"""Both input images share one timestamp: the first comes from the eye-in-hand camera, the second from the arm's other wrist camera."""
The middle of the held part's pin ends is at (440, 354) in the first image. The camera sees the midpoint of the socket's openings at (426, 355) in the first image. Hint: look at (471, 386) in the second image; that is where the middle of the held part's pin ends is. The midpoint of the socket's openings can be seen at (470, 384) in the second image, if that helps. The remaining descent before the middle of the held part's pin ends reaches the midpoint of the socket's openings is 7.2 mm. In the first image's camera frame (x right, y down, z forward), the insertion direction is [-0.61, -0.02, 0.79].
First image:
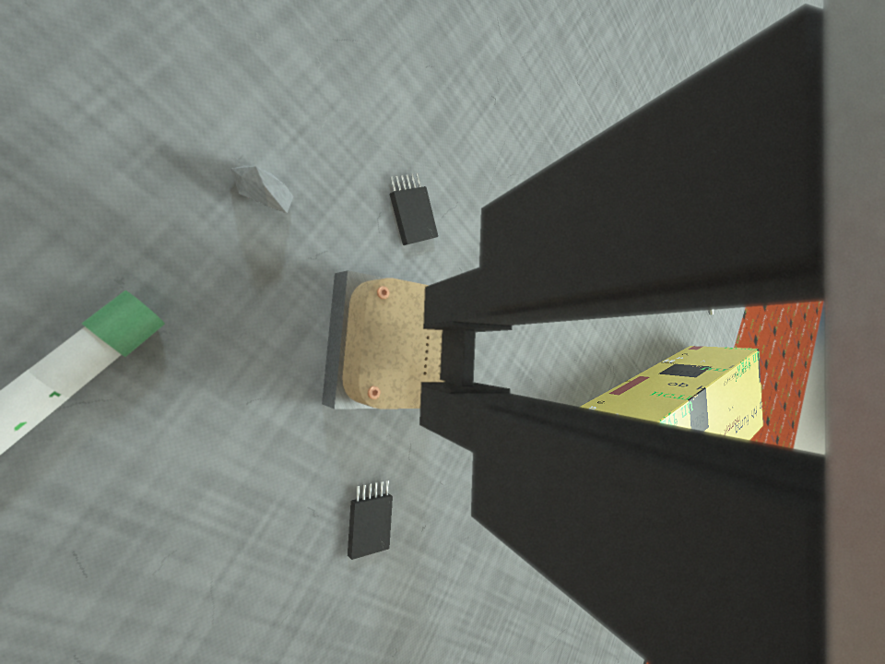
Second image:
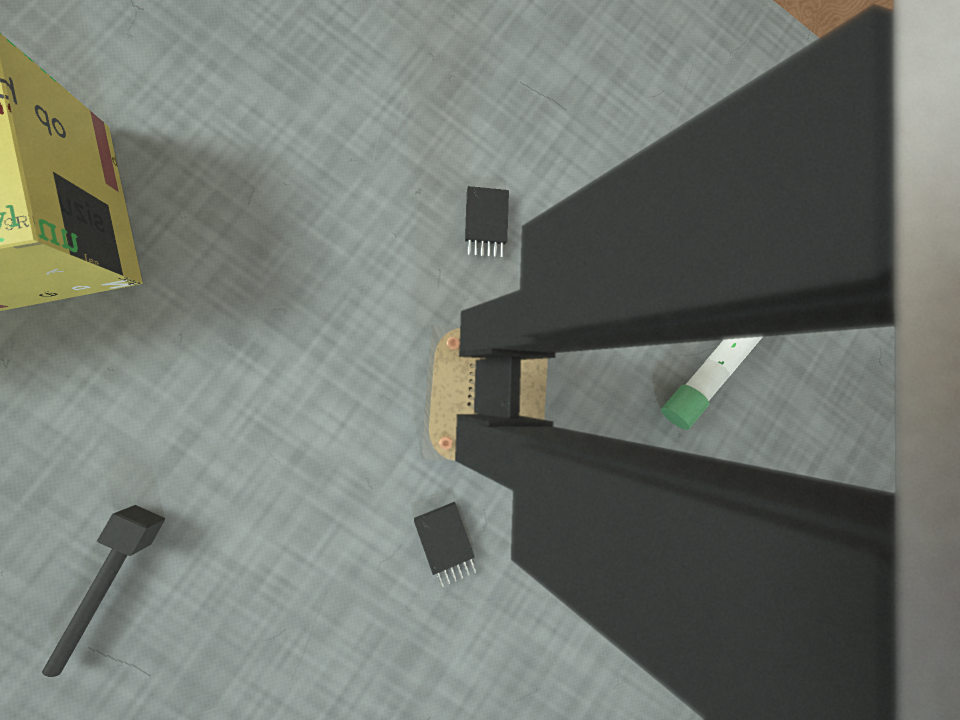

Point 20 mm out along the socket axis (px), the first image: (463, 359)
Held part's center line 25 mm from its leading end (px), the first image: (467, 357)
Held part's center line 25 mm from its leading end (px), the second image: (512, 387)
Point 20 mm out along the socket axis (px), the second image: (478, 383)
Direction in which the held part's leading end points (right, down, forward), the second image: [-0.46, 0.04, 0.89]
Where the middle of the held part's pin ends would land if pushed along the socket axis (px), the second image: (468, 386)
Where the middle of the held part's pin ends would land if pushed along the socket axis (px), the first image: (428, 353)
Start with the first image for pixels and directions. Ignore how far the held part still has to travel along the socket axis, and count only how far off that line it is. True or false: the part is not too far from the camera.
False
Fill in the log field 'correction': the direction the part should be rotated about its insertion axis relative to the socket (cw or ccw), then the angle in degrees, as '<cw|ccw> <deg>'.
cw 2
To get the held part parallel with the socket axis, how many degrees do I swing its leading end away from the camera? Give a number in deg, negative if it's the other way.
-20
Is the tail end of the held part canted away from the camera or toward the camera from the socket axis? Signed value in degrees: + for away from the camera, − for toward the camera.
-20
